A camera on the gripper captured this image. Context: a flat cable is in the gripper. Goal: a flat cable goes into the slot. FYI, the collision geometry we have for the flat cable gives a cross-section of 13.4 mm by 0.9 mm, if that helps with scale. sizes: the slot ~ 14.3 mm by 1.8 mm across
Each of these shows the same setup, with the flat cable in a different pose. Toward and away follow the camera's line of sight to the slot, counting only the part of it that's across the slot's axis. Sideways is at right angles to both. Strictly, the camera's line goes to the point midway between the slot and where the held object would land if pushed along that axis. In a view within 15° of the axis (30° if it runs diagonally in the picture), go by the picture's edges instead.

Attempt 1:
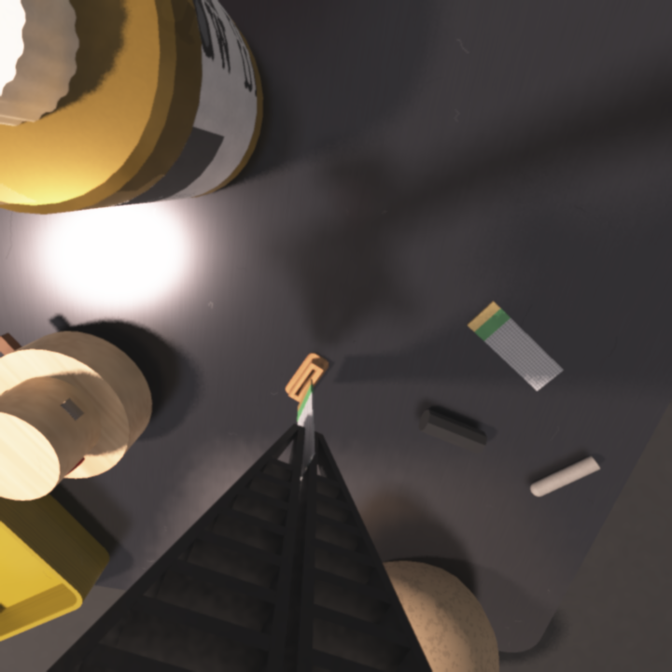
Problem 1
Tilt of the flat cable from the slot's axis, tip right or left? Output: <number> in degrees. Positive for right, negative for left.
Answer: -7
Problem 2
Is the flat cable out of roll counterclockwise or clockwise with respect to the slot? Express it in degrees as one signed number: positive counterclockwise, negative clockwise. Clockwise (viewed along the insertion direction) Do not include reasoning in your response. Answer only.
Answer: 10
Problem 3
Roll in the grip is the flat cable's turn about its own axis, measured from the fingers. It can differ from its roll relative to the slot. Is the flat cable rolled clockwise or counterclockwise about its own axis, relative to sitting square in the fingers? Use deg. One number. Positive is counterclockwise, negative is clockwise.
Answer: 0
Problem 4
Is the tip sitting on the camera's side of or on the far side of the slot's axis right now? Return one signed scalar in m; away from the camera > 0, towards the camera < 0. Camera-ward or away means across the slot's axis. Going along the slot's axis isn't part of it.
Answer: -0.002
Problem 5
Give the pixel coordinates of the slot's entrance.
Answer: (305, 383)
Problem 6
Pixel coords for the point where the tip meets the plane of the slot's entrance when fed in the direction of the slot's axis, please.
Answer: (308, 379)
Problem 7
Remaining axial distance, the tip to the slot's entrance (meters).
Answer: 0.011 m

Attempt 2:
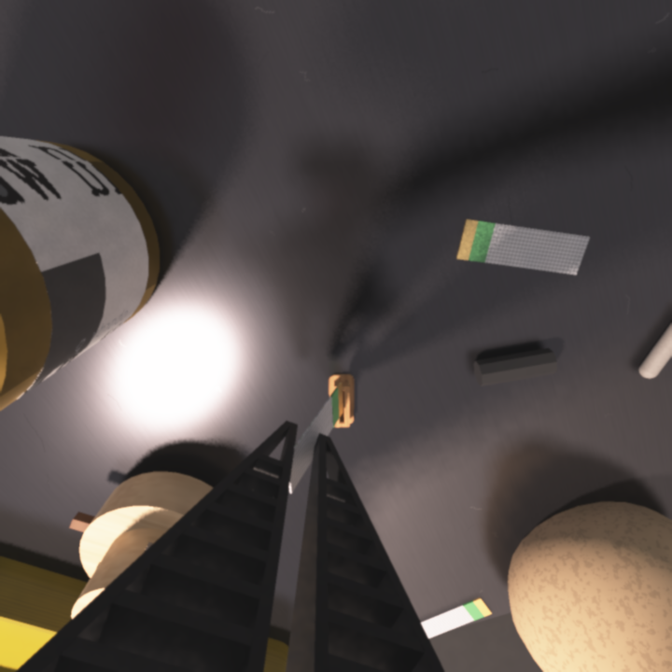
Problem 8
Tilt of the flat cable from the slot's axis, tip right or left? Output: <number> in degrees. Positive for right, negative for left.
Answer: 22
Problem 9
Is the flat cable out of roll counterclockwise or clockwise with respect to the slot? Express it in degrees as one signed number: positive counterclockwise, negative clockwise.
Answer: 1
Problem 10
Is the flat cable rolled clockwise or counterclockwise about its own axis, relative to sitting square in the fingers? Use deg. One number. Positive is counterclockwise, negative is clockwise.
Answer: 27
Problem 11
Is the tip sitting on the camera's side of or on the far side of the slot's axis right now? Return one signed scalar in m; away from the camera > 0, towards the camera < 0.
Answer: -0.005
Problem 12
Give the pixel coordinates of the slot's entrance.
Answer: (341, 407)
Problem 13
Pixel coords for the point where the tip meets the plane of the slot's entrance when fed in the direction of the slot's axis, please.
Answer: (341, 396)
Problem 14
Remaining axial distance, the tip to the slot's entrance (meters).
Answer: 0.001 m

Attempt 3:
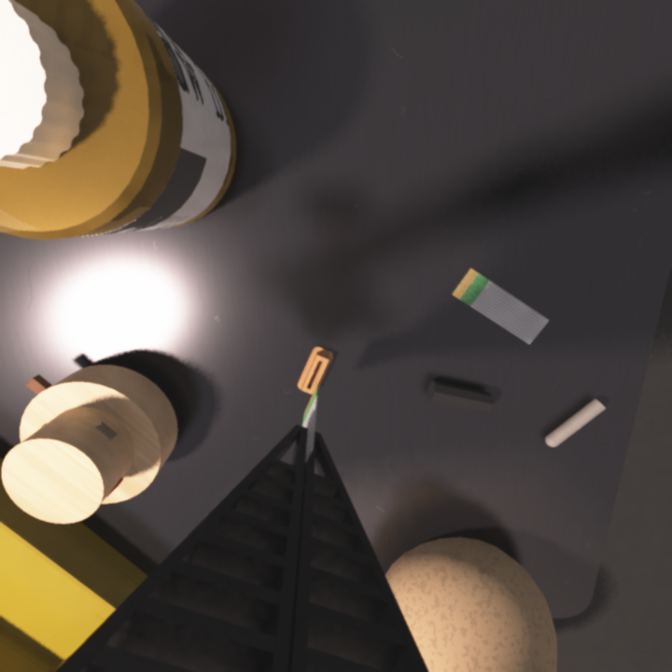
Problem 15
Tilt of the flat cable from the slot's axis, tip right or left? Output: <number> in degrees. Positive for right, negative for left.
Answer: 0
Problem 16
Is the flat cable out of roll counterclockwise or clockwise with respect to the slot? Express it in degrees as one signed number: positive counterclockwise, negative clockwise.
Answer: 0
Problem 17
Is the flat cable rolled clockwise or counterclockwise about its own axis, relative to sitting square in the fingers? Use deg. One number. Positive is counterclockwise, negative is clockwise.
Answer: 0
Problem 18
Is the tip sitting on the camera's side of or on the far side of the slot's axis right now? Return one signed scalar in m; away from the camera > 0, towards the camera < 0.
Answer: 0.000
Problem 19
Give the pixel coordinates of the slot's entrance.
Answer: (314, 375)
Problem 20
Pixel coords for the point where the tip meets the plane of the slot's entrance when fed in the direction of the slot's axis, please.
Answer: (314, 375)
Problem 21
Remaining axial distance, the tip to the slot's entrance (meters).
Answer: 0.024 m

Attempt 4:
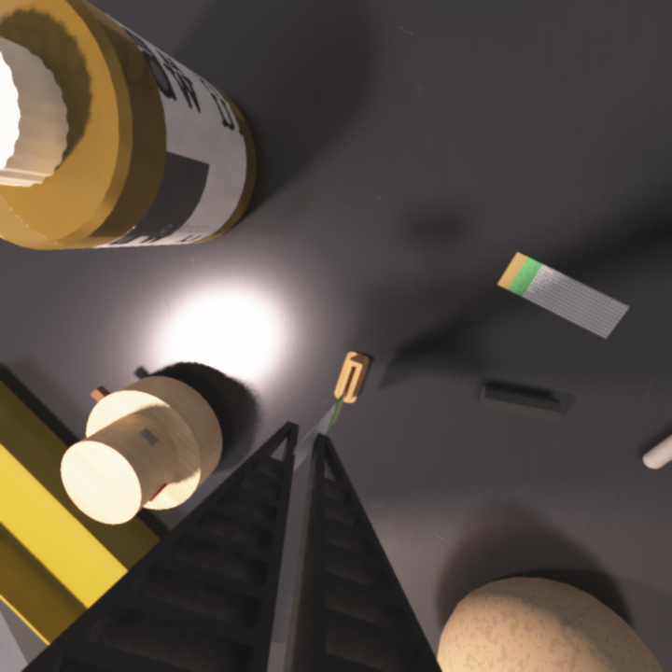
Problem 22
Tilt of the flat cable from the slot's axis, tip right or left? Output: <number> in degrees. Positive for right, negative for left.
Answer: 6
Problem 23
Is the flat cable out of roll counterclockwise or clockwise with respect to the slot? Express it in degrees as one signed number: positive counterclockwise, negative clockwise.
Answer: -2
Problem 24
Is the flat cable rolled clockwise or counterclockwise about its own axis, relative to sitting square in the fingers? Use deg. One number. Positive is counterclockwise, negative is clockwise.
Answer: 6
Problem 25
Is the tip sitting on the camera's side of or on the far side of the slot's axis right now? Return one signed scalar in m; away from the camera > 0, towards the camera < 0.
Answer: 0.004
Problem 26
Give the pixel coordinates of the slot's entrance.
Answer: (349, 381)
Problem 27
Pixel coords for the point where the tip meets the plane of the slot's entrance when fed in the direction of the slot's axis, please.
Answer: (348, 391)
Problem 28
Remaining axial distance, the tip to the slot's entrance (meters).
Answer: 0.015 m

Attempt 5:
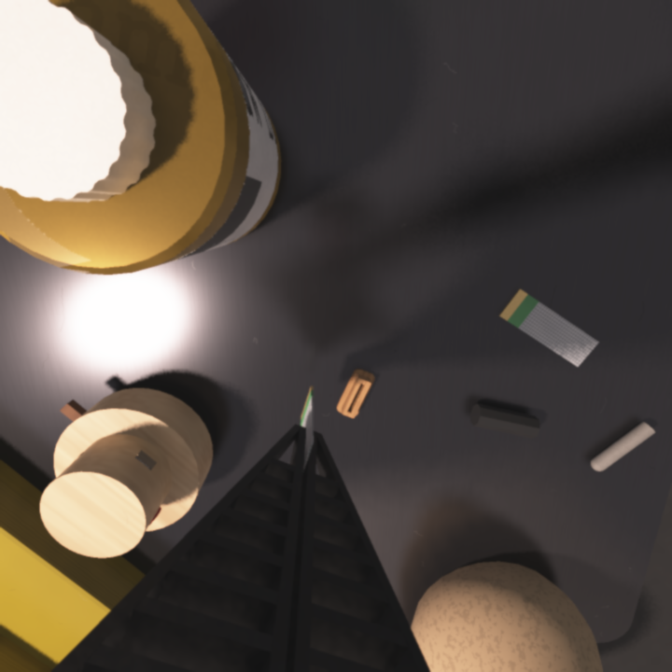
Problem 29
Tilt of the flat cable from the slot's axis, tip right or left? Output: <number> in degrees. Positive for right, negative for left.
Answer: -3
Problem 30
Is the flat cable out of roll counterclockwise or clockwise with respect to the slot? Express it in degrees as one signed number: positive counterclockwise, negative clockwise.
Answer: 6
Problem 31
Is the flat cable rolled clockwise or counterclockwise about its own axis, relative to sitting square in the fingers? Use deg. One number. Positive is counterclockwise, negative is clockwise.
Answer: 6
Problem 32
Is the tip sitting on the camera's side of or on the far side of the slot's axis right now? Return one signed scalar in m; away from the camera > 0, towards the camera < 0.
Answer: -0.006
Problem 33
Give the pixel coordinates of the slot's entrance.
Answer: (356, 398)
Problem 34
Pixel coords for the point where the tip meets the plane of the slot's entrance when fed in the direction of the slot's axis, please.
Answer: (309, 385)
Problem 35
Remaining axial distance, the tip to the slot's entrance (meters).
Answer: 0.015 m

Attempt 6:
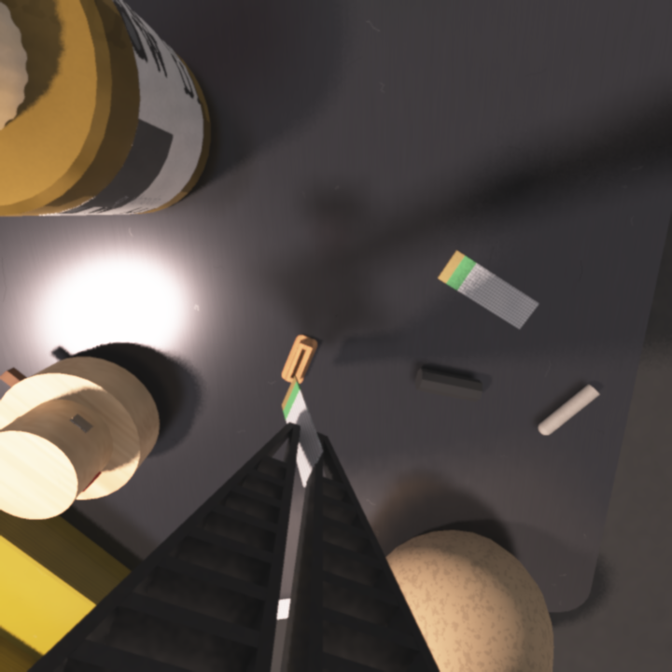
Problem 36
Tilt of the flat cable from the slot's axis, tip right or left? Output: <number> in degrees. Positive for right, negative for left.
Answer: -16
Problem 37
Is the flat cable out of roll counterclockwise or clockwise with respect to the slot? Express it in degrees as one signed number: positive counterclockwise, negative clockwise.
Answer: -1
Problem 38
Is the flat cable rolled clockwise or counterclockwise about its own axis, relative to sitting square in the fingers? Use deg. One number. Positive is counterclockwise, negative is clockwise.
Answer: 0
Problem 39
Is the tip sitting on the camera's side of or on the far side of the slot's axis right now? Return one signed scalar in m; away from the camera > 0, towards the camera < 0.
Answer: 0.003
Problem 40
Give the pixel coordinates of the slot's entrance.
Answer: (298, 364)
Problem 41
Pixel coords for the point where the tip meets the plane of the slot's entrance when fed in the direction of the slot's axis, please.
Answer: (294, 369)
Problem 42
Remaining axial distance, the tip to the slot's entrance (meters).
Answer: 0.021 m

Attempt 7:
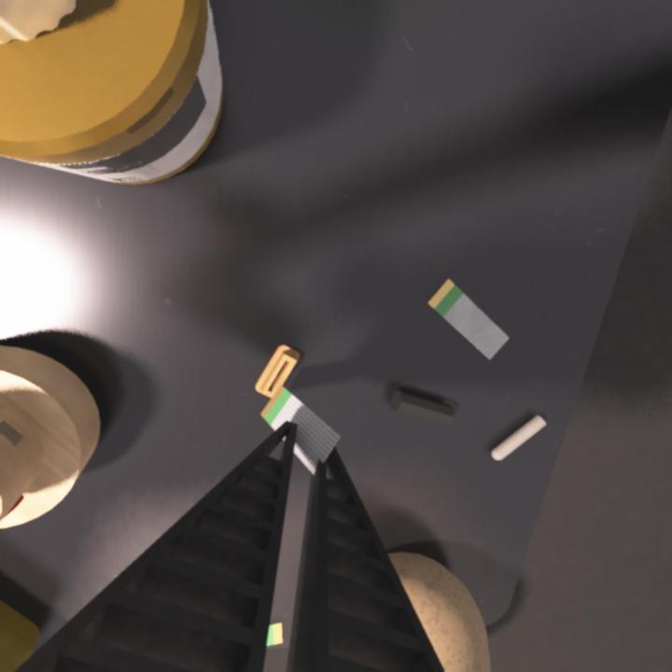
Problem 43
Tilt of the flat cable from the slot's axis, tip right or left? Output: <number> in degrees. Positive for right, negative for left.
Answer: -18
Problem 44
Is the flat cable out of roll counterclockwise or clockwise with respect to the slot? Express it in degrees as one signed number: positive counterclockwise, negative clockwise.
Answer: -8
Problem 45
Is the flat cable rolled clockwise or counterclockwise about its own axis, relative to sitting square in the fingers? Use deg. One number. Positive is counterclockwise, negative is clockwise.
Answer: -14
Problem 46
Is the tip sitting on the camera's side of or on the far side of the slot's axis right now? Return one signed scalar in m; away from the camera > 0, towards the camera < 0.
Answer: 0.005
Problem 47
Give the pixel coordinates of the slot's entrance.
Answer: (278, 376)
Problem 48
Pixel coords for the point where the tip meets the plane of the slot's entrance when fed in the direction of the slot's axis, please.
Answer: (270, 391)
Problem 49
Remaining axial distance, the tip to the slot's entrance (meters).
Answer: 0.008 m
